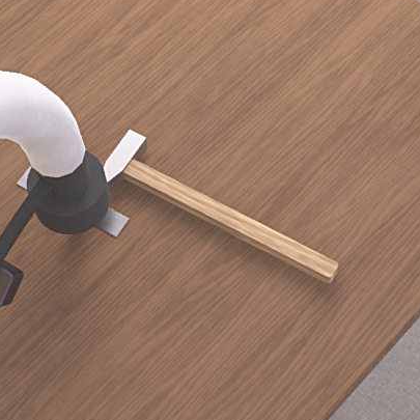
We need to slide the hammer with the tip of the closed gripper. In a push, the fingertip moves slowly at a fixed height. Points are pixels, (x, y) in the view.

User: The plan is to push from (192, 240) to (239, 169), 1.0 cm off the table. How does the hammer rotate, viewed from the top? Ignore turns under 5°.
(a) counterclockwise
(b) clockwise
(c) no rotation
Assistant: a
